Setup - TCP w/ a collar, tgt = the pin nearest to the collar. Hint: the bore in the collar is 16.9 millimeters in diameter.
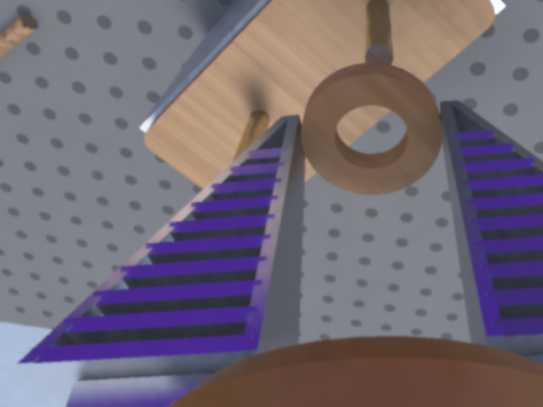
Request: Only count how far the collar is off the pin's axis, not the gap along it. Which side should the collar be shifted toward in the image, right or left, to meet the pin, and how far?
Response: Right, 2.1 mm
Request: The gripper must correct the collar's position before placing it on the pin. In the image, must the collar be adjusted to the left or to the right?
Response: To the right
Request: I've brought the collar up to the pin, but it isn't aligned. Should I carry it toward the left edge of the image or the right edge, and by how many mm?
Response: The right edge, 2.1 mm
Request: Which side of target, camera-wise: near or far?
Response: Far.
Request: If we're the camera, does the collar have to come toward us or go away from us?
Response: toward us
